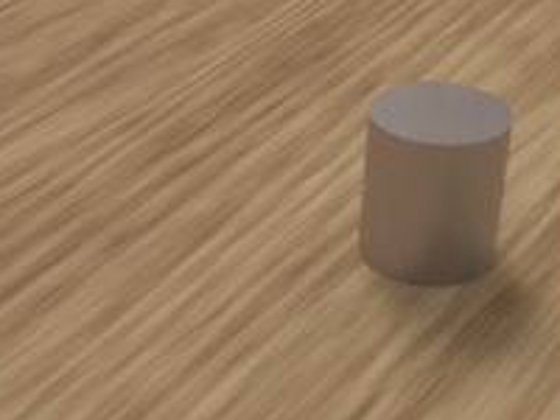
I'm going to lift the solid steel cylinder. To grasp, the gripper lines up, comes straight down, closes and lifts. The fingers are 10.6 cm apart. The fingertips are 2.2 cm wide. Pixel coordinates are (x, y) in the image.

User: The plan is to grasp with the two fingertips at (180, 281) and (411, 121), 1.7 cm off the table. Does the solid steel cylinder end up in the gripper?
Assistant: No
